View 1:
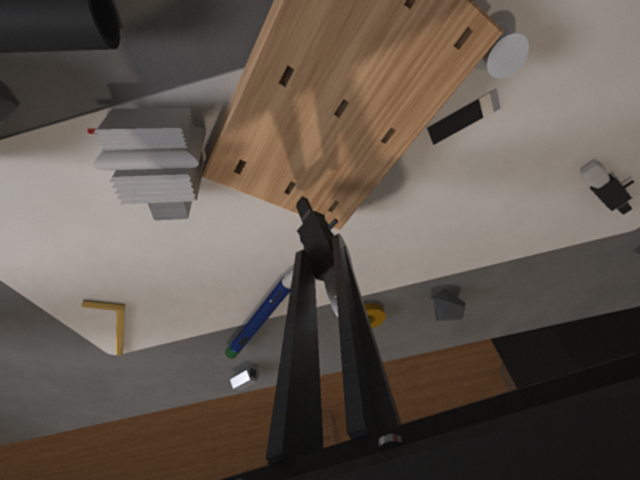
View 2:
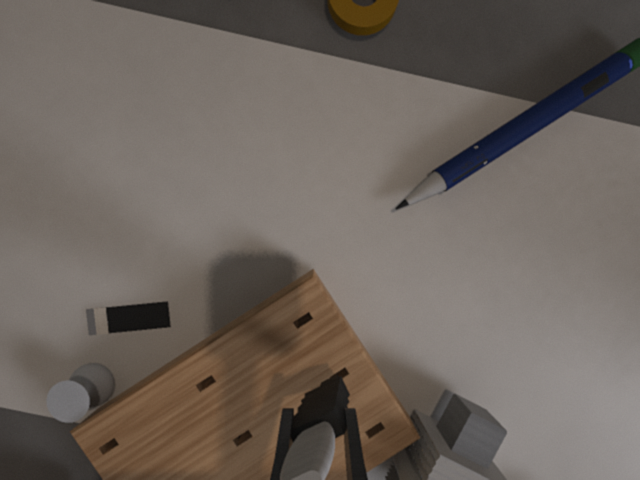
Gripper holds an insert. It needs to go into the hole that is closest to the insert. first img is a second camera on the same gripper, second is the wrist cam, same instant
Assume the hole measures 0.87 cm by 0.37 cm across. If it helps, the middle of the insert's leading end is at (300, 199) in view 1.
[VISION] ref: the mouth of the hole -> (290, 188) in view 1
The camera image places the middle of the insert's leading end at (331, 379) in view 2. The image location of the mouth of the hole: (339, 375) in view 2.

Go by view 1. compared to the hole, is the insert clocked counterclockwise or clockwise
clockwise
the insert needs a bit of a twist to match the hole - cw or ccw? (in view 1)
ccw
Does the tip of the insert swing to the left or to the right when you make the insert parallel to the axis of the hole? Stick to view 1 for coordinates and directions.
right
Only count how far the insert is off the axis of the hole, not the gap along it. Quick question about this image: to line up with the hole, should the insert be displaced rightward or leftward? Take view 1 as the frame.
It should be displaced leftward.
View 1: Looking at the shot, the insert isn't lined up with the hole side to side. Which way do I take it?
Left
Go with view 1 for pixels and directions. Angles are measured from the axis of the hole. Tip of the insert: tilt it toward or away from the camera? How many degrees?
Away, 5°
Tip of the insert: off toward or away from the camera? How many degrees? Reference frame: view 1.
Toward, 5°
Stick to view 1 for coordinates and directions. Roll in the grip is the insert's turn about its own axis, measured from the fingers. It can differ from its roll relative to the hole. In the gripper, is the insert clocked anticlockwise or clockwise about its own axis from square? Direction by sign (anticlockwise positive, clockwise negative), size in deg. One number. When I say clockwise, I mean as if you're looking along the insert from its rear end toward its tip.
26
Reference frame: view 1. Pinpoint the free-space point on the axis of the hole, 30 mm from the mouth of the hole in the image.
(294, 222)
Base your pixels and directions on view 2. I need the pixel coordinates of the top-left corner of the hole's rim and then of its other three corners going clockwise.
(328, 377), (344, 367), (349, 373), (333, 384)
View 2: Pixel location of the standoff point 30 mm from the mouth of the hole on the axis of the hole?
(345, 410)
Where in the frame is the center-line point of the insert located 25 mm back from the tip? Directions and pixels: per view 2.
(325, 400)
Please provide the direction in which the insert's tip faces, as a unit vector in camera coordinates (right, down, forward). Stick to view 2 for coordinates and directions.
[0.12, 0.12, 0.99]
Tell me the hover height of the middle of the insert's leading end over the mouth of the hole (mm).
10
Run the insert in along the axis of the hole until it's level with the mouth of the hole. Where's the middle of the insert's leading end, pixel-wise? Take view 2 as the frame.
(330, 369)
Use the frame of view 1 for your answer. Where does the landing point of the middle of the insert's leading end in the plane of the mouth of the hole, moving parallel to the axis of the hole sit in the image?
(298, 188)
